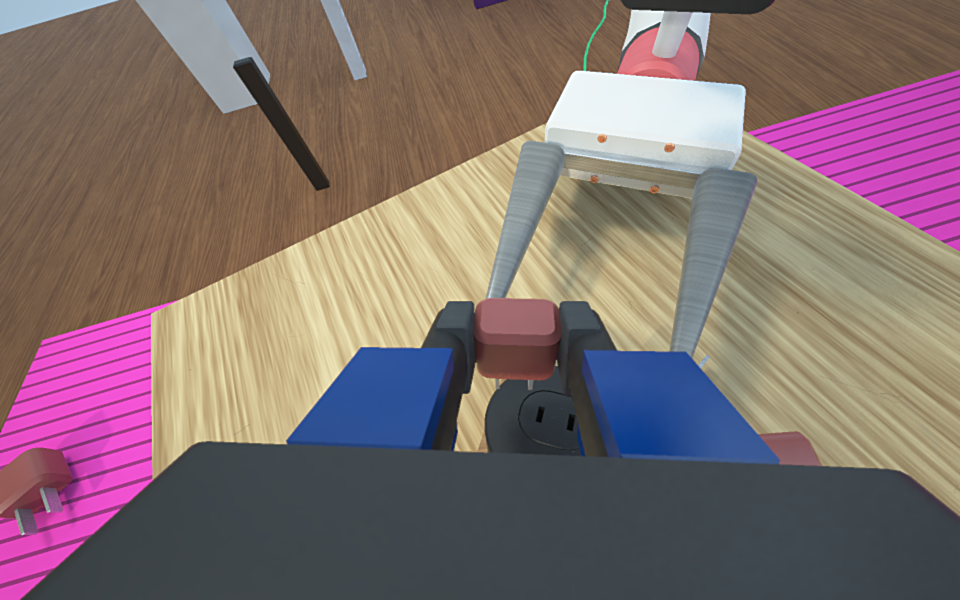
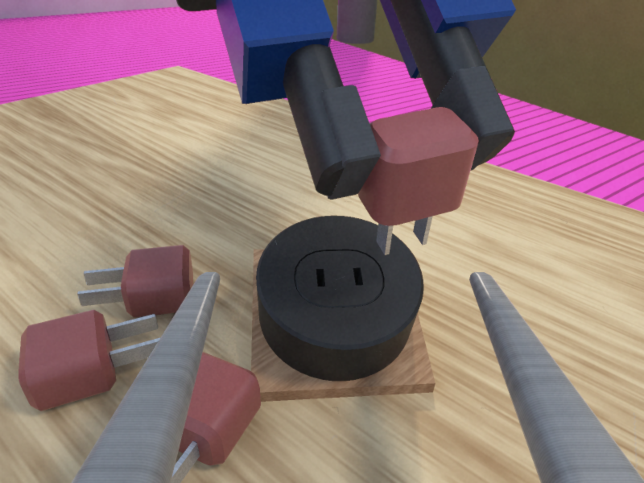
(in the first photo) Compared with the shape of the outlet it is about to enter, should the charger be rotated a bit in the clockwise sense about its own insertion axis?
Yes
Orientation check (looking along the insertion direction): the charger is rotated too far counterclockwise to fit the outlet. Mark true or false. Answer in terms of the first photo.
True
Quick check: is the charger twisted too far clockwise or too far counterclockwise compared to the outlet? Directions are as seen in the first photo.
counterclockwise
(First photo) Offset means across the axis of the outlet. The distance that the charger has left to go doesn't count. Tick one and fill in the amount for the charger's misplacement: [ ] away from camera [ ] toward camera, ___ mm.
Away from camera, 4 mm
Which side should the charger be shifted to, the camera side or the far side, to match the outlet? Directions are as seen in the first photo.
The camera side, 4 mm.
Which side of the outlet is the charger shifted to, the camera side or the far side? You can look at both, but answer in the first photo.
The far side, 4 mm.
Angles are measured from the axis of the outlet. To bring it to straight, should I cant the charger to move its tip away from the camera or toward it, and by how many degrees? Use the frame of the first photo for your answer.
Tip toward the camera, 2.9°
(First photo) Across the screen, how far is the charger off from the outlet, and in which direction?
17 mm to the left
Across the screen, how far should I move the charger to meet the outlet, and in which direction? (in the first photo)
17 mm to the right
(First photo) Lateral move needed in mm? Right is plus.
17 mm
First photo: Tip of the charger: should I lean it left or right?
Right.
